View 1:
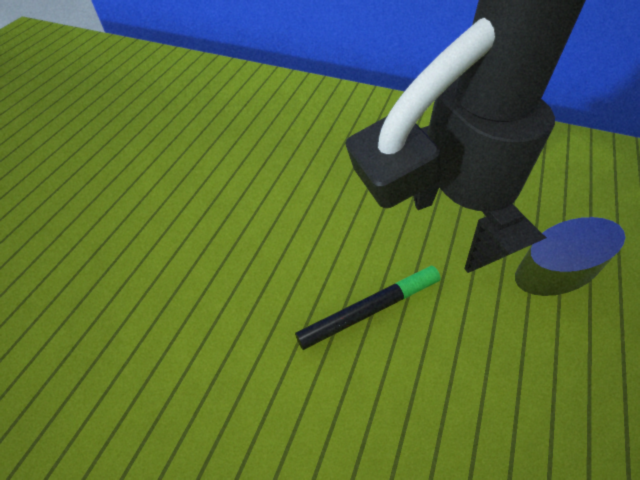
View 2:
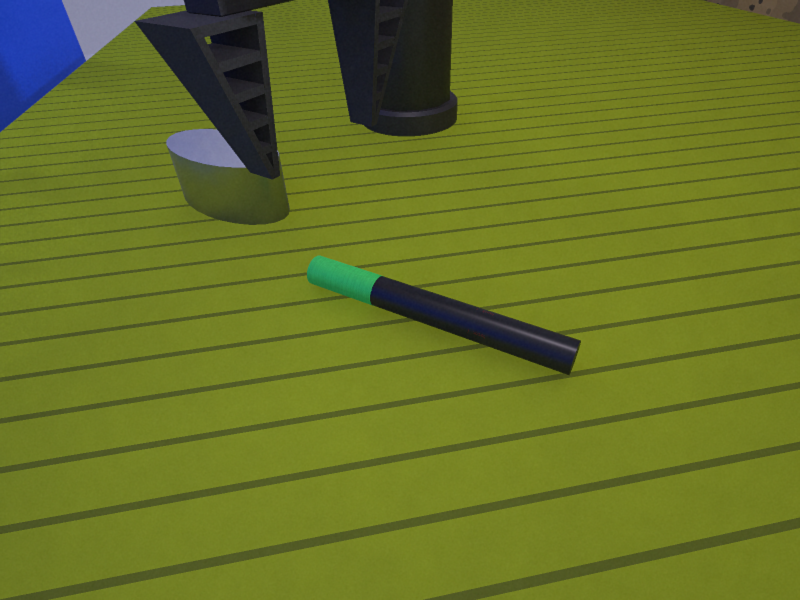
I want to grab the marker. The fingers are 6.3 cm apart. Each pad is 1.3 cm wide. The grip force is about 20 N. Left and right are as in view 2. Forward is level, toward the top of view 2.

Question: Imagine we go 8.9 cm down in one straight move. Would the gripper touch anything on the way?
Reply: Yes.
